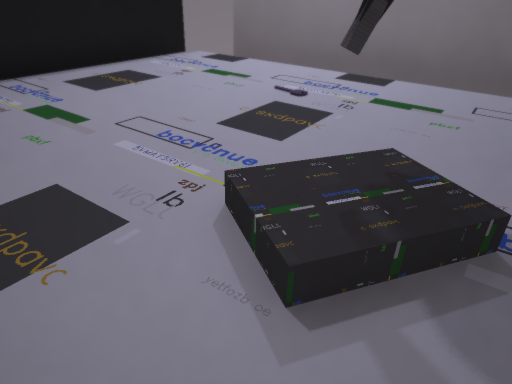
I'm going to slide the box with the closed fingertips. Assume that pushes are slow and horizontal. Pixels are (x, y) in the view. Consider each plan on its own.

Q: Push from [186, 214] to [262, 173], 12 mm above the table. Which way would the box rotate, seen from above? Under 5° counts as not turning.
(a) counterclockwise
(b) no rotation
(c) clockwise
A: c

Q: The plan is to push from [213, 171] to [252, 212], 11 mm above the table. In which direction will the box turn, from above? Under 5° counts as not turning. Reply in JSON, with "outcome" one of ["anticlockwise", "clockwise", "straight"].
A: {"outcome": "anticlockwise"}

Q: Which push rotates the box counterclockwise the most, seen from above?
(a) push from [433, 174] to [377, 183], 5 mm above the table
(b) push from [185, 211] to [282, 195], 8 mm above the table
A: (a)

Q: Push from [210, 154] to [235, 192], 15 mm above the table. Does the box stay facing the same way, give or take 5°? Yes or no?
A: No

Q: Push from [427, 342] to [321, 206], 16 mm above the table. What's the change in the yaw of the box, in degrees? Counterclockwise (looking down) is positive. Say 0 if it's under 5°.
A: -24

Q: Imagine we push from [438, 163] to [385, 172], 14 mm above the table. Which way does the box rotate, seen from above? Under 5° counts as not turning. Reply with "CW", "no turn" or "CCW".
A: CCW

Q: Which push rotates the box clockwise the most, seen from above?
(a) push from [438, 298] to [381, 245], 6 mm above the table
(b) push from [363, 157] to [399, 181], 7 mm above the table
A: (b)
